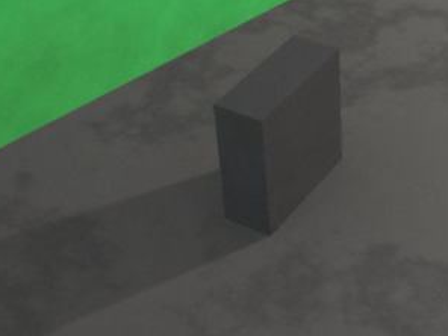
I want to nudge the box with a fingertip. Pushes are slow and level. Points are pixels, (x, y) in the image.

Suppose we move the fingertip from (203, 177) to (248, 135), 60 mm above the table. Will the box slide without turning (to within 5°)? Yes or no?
Yes
